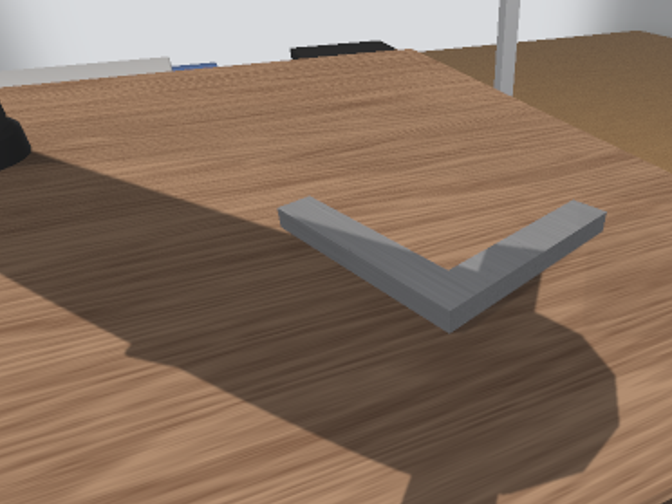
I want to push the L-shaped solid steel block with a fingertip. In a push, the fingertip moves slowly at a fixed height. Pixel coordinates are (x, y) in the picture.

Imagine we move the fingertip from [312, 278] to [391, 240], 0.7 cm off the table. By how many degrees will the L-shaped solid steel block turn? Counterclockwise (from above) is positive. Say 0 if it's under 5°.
-13
